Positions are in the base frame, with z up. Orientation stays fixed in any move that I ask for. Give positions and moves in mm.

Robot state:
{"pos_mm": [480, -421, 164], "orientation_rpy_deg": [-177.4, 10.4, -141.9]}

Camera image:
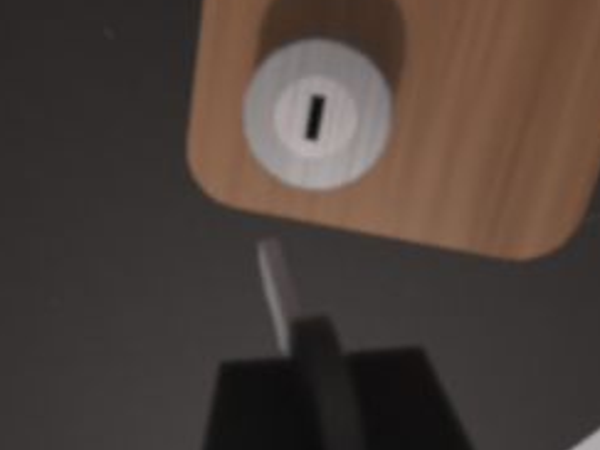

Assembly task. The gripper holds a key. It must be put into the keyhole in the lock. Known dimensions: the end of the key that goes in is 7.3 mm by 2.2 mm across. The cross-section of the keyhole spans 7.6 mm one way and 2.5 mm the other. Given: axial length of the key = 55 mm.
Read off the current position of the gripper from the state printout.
[480, -421, 164]
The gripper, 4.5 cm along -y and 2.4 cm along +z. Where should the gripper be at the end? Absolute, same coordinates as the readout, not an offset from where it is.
[480, -466, 188]
